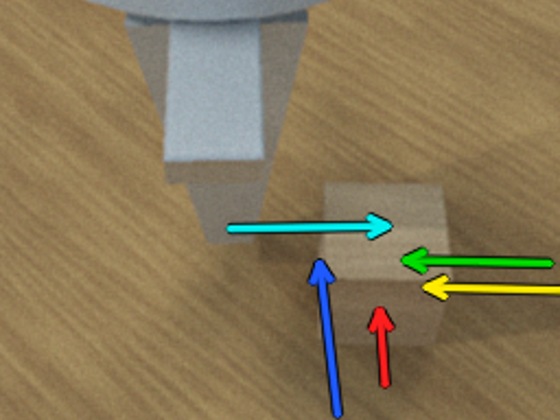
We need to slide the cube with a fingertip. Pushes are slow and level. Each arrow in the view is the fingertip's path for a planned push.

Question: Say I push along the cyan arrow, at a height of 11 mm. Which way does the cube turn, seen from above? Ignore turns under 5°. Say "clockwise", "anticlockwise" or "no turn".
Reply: clockwise
